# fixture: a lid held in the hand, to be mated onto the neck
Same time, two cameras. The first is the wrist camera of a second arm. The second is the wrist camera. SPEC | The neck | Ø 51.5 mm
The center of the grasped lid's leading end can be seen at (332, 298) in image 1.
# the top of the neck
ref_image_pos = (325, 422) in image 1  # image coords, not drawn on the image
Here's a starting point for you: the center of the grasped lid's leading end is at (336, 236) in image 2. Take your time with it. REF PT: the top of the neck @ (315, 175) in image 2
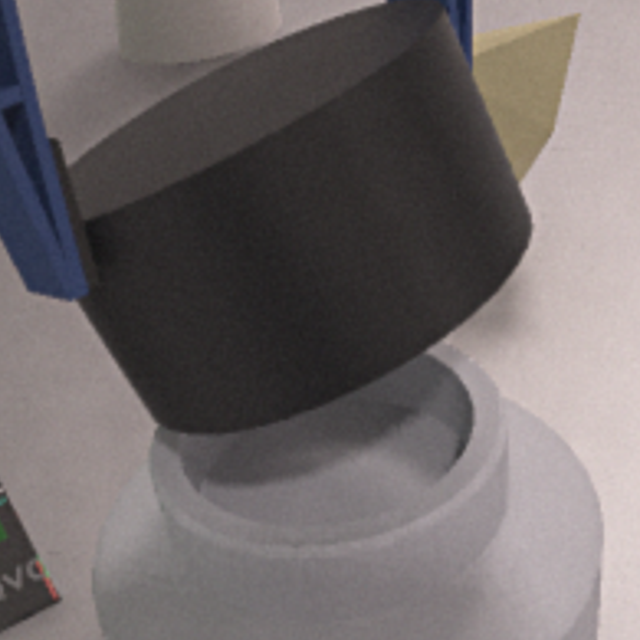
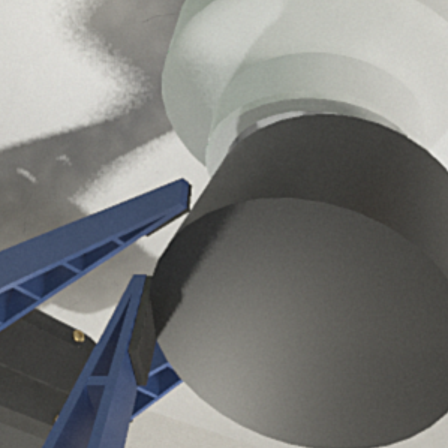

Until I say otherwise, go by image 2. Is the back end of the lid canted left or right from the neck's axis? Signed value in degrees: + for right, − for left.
-8.8
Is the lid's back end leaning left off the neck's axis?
Yes
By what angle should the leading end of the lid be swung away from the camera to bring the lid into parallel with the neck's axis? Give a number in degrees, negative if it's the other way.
-18.7
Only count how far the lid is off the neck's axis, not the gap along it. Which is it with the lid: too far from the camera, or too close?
Too close to the camera, 1.4 mm.
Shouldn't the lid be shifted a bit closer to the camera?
No
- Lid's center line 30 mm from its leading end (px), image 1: (230, 105)
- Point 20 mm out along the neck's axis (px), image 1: (306, 303)
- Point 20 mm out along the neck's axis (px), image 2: (309, 248)
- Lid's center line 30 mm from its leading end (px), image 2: (305, 334)
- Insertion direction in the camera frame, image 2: [0.07, -0.75, 0.66]
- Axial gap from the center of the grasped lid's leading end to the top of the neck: 17.3 mm
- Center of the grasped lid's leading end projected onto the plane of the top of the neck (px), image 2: (340, 173)
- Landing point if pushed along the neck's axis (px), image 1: (346, 399)
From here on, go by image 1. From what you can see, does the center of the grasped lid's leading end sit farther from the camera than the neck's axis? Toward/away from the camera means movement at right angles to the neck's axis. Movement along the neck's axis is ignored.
Yes
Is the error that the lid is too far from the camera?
Yes
